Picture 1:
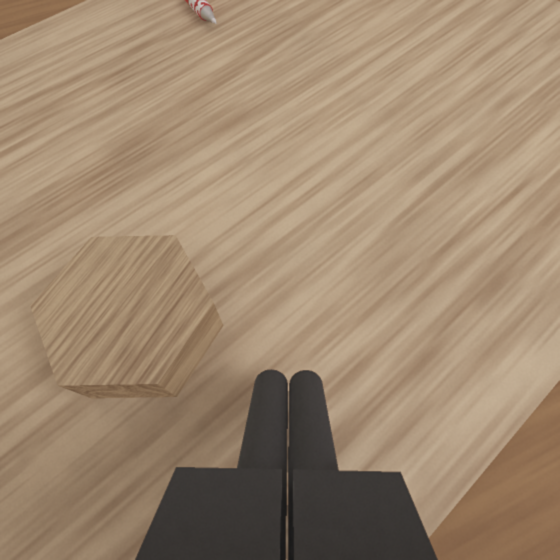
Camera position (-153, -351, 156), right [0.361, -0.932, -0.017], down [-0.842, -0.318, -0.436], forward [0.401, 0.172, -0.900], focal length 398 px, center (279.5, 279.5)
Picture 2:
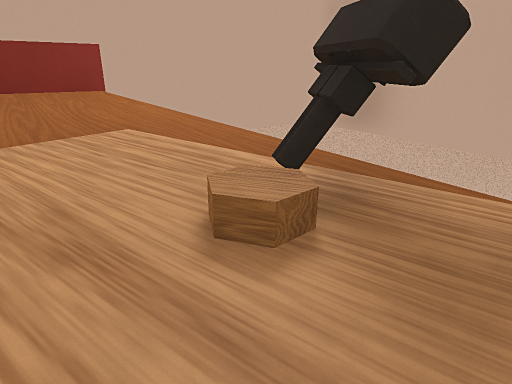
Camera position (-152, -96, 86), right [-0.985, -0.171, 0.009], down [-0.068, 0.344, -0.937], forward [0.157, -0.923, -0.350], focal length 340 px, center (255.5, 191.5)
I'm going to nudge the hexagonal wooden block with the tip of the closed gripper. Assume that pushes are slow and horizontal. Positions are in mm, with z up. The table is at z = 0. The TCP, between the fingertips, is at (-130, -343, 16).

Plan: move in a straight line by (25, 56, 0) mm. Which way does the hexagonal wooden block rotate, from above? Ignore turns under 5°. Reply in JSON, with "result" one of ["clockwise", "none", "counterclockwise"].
{"result": "counterclockwise"}
